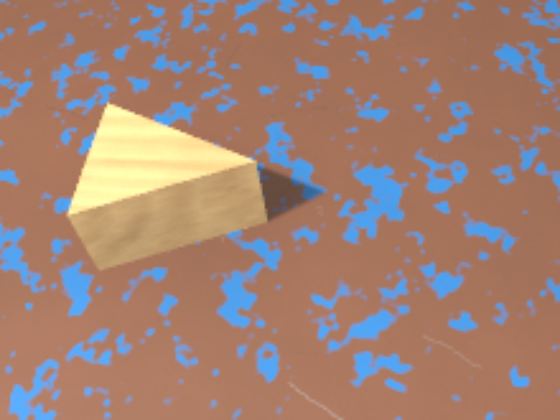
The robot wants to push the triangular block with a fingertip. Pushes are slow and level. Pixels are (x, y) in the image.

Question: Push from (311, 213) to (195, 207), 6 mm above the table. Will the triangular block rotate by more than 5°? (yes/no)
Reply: no

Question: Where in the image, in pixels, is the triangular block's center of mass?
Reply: (153, 188)

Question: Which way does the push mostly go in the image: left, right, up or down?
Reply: left
